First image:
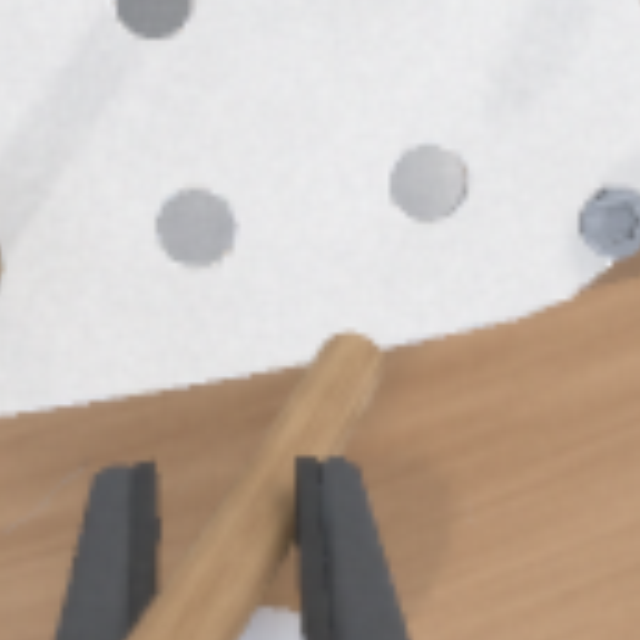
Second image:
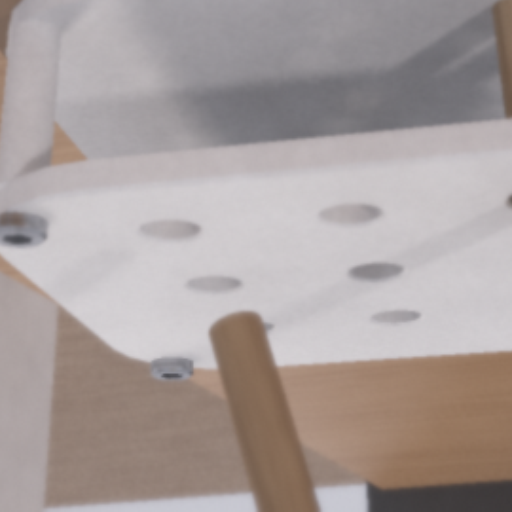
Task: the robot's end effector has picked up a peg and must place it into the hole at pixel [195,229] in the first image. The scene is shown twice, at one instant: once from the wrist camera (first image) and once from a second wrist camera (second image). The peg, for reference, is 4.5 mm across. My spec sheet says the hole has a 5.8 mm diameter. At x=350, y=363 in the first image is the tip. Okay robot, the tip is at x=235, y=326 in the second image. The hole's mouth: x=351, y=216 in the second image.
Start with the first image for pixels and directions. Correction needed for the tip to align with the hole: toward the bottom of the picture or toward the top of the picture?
up

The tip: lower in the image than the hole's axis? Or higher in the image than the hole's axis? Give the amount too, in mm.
lower, 8.4 mm

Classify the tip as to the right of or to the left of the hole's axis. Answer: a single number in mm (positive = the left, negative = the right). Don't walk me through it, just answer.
-10.2

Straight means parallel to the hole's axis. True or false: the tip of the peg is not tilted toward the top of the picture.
False
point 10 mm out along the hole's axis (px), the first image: x=193, y=238
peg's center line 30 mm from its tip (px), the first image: x=232, y=562
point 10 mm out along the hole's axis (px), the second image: x=357, y=325
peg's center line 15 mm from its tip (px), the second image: x=287, y=506
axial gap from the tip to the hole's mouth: 12.2 mm
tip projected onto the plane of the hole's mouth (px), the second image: x=235, y=184
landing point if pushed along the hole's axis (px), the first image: x=338, y=341

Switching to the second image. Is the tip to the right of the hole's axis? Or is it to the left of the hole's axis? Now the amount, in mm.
left, 10.3 mm

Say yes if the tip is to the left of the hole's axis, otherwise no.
yes

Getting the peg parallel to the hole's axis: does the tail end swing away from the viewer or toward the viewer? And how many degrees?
away, 13.3°

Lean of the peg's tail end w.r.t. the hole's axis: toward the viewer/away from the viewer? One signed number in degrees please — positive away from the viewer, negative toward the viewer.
-13.3

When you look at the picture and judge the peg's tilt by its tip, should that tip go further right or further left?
The tip should go further right.

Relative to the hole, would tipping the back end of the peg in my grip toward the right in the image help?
No
